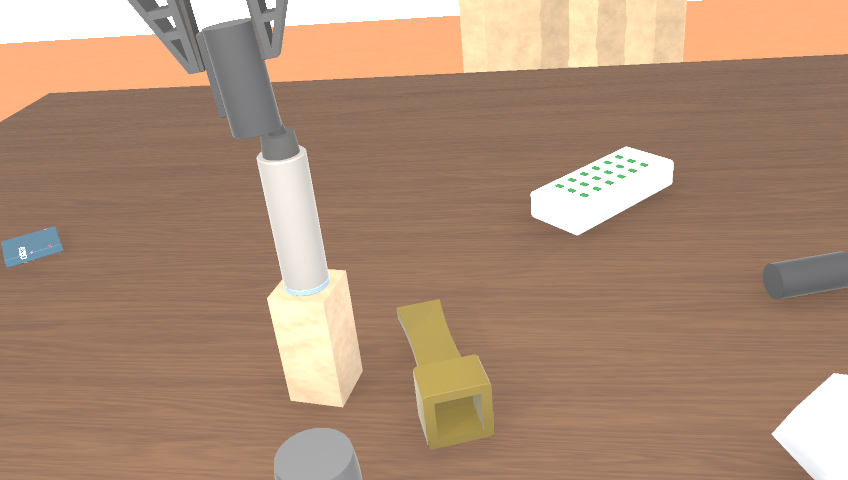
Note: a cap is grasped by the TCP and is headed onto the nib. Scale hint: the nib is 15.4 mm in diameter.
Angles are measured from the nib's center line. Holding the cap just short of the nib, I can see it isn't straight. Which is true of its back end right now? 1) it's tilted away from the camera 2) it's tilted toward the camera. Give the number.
1
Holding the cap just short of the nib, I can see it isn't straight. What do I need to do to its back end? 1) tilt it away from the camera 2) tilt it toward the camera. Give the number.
2
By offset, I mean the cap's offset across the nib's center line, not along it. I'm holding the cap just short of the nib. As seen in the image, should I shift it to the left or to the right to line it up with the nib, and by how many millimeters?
To the right, 7.2 mm
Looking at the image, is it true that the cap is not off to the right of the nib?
Yes
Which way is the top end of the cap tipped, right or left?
It's tipped left.
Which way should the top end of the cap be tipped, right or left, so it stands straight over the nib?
It should be tipped right.
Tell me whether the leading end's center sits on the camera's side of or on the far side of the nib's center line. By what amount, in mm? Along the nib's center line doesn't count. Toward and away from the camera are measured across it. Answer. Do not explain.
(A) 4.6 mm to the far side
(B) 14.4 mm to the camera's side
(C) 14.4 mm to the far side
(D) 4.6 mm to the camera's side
B
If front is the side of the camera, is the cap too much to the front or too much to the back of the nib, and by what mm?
Too much to the front, 14.4 mm.
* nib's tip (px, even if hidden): (274, 118)
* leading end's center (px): (257, 130)
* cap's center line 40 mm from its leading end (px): (228, 25)
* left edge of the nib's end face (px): (268, 119)
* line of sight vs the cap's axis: 77 degrees
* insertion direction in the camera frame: [0.09, 0.87, 0.48]
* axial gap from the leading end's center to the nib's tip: 1.2 mm
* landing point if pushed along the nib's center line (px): (258, 133)
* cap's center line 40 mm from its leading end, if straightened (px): (235, 26)
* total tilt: 7 degrees
